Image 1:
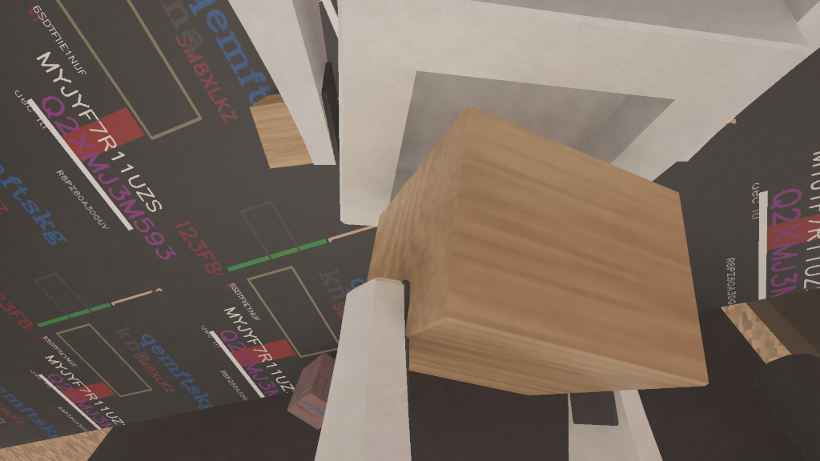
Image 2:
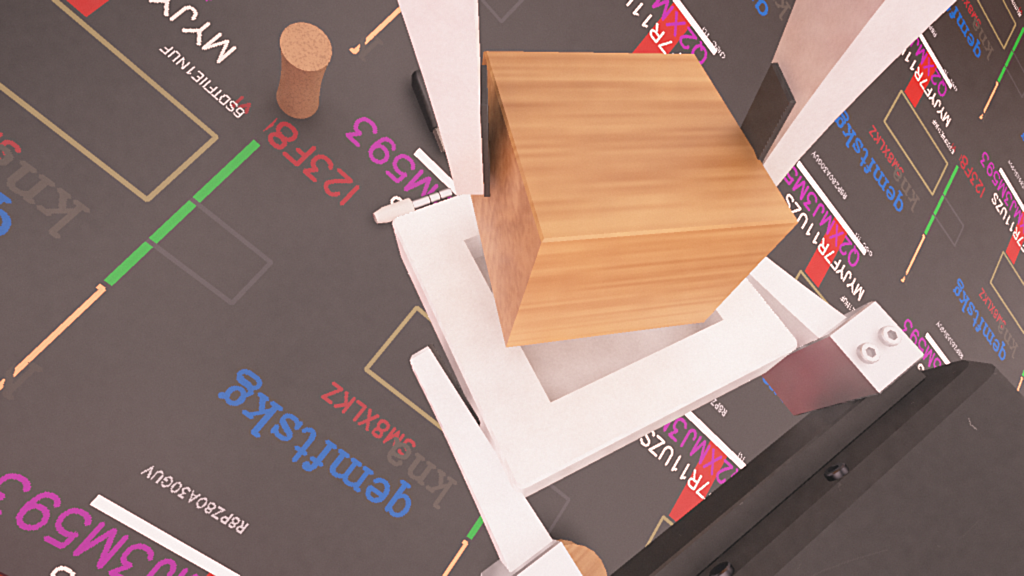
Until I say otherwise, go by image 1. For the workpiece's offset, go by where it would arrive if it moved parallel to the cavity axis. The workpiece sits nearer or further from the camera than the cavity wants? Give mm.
Further, 5 mm.
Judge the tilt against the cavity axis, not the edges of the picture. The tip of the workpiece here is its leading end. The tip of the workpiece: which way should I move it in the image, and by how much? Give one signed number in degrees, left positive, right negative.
7°
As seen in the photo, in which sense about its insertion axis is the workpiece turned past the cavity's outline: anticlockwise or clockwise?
clockwise
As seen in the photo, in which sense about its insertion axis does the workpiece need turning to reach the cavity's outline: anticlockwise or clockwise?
anticlockwise
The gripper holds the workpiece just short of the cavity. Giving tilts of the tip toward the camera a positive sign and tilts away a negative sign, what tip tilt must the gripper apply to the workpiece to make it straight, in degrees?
+3°
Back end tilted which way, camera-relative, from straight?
Toward the camera.
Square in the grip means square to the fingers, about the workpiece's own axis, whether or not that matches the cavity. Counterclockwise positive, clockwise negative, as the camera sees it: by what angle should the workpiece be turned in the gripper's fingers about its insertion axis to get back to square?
-11°
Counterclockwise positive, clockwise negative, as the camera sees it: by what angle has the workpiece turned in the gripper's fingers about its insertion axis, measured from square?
11°
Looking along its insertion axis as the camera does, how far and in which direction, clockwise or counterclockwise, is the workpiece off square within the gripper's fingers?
It's 11° counterclockwise off square in the fingers.
